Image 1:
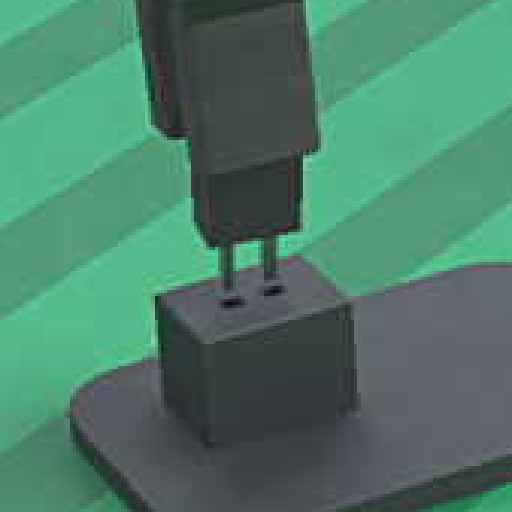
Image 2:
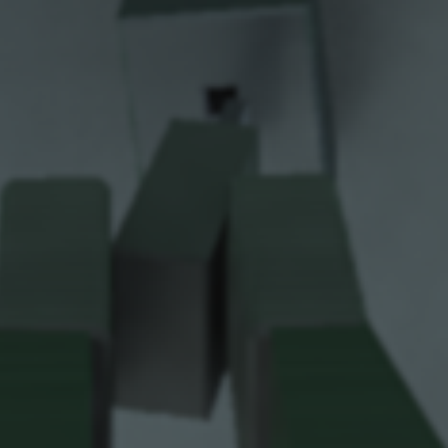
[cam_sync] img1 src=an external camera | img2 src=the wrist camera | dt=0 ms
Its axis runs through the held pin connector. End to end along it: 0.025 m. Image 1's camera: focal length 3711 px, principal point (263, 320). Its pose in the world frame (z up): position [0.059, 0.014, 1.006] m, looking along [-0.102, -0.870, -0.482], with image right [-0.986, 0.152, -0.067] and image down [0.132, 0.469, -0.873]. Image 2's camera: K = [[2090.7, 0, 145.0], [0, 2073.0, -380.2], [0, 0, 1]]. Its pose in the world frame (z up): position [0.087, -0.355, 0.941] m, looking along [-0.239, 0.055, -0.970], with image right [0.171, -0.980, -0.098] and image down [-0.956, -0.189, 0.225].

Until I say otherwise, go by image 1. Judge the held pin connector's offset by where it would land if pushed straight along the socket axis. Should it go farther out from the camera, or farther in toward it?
Farther in toward the camera, 1 mm.
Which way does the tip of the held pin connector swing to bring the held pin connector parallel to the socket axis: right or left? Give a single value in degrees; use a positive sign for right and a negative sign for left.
3.3
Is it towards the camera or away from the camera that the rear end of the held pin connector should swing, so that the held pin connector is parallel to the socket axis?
away
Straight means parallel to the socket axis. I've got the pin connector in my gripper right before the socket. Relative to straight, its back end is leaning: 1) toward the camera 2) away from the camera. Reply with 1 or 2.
1
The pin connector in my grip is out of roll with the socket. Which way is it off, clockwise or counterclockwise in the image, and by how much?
Clockwise, by 6.6°.
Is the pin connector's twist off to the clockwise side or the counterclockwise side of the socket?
clockwise
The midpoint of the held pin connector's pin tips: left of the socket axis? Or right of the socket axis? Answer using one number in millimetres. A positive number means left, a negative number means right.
0
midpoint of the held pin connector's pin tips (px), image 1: (247, 282)
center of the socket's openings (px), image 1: (251, 295)
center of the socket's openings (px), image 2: (226, 134)
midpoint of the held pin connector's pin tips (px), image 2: (237, 141)
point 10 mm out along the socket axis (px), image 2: (217, 203)
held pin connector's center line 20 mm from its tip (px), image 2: (176, 292)
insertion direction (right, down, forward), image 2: [0.10, -0.22, 0.97]
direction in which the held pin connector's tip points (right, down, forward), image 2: [0.23, -0.24, 0.94]
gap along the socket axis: 1 mm
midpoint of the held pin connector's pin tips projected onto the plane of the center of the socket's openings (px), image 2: (238, 133)
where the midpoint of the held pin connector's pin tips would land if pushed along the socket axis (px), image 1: (248, 292)
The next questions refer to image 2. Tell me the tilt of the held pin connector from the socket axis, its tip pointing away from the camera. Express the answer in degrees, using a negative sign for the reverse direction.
-1.9
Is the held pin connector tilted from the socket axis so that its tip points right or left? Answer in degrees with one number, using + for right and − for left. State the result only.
7.6
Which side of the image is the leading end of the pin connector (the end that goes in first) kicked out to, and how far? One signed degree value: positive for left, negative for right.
-7.6°
